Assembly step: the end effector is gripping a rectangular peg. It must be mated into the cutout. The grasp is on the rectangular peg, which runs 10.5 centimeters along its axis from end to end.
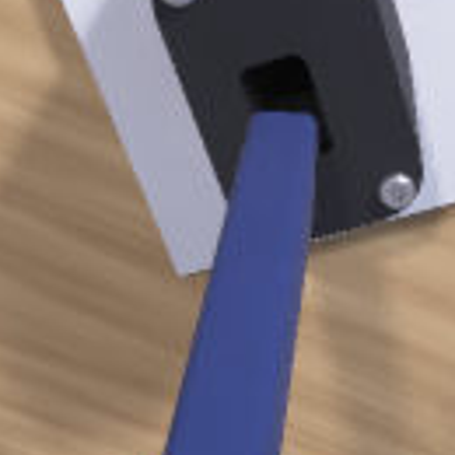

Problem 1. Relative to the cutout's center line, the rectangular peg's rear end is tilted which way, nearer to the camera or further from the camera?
Nearer
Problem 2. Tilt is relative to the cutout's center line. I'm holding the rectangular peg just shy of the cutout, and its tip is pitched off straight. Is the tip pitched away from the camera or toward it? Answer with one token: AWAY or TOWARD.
AWAY
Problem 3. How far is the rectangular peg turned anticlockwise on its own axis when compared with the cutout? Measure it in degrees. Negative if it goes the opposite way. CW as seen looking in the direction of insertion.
-19
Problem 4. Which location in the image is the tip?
(281,169)
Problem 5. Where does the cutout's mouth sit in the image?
(286,112)
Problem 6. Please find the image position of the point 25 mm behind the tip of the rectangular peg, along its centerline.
(269,231)
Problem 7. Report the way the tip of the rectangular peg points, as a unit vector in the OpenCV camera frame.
[0.10, -0.52, 0.85]
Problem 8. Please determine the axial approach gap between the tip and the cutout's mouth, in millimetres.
18.6
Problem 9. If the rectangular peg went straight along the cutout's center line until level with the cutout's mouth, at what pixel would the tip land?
(282,113)
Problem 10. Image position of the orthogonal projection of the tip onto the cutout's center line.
(286,168)
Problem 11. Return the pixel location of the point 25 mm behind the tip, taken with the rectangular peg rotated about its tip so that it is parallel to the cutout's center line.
(280,255)
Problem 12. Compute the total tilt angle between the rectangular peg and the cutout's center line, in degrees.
10
